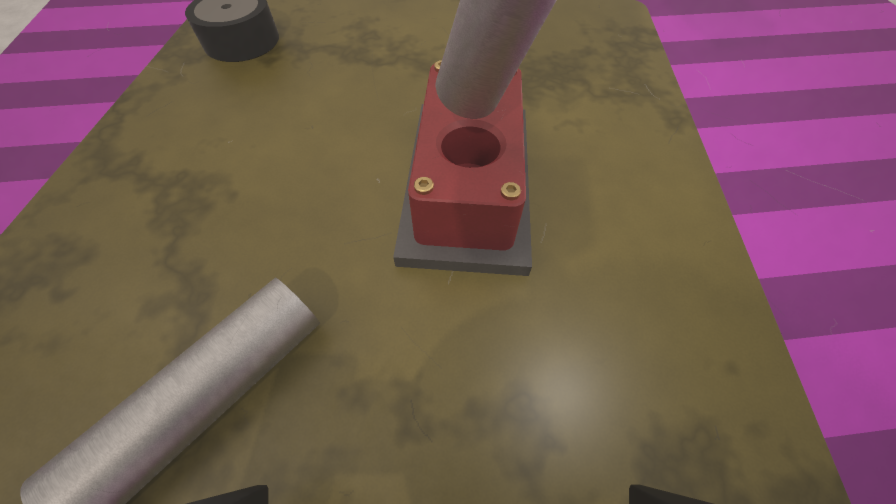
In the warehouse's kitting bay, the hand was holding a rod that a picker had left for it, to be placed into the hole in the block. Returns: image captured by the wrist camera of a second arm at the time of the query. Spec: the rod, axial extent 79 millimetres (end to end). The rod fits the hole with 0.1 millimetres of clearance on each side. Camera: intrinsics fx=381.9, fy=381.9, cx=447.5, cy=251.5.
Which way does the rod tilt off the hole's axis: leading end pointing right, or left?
left
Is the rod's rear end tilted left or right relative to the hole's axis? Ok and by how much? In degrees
right, 15 deg
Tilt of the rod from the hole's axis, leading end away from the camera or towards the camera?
away
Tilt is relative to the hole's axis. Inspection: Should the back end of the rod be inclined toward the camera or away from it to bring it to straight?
The back end should be inclined 15° away from the camera.
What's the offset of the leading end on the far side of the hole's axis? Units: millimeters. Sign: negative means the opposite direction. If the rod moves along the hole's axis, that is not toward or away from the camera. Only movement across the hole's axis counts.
3.5
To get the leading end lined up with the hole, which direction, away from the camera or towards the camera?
towards
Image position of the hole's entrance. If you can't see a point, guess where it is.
[471, 142]
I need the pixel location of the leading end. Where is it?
[467, 90]
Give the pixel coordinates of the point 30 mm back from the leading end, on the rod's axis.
[499, 15]
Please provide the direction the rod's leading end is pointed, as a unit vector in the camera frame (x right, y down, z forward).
[-0.24, 0.28, 0.93]
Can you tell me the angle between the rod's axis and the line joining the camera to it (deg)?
43 deg
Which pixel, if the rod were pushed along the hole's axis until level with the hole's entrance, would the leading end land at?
[465, 135]
